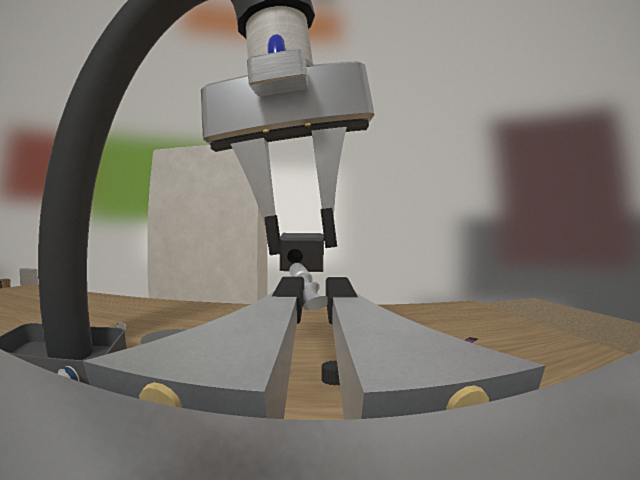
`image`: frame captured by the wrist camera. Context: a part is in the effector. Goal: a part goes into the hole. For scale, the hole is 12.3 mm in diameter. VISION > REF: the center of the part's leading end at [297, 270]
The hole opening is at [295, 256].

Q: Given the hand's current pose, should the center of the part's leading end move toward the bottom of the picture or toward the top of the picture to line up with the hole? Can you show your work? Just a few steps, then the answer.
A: Leading end at [297, 270], hole at [295, 256]
Gap along the axis ≈ 26.5 mm
Pushed straight in, it lands at [299, 261]
Its miss has a component of 4.6 px toward the bottom of the picture
Scale that way ≈ 1.27 px/mm
Offset = 4.6 / 1.27 = 3.6 mm
=> up
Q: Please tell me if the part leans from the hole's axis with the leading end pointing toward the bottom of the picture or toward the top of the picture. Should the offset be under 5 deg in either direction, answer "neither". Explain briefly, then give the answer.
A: Leading end at [297, 270]
50 mm back along its center line: [304, 282]
If it were straight, that would be at [290, 296]
The difference has a component of 13.2 px toward the top of the picture
At about 1.82 px/mm, that's 13.2 / 1.82 = 7.3 mm
Its tail end leans asin(7.3 / 50) = 8° that way, so its leading end points toward the bottom of the picture
=> down
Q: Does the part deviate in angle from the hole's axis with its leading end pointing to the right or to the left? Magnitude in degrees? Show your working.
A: Leading end at [297, 270]
50 mm back along its center line: [304, 282]
If it were straight, that would be at [290, 296]
The difference has a component of 14.7 px to the right
At about 1.93 px/mm, that's 14.7 / 1.93 = 7.6 mm
Its tail end leans asin(7.6 / 50) = 9° that way, so its leading end points to the left
=> 9 deg left
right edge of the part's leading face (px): [303, 270]
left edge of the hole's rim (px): [287, 256]
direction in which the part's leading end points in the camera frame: [-0.16, -0.04, 0.99]
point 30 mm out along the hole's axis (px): [291, 266]
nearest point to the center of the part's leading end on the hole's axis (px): [291, 265]
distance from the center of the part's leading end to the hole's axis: 5.0 mm
